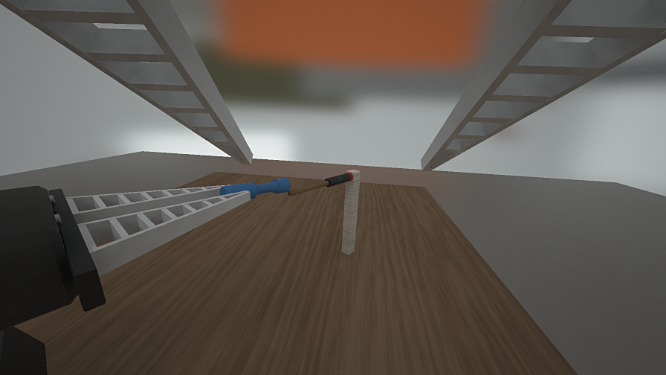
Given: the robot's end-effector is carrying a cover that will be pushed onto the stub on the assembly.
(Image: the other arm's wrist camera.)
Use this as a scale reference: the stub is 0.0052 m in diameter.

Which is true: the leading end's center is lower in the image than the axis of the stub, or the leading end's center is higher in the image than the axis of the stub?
higher
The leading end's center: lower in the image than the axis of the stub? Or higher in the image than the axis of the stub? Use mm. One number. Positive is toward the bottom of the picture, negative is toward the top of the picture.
-8.1
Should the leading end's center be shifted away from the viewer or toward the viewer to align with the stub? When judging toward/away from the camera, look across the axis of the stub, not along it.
away
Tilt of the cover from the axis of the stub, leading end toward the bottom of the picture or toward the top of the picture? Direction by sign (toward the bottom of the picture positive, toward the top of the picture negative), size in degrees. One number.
4
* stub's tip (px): [288, 193]
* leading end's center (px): [286, 184]
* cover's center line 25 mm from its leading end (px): [261, 188]
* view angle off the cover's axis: 54°
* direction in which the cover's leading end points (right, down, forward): [0.68, -0.14, 0.72]
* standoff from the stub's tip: 2.8 mm
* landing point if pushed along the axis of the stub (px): [288, 184]
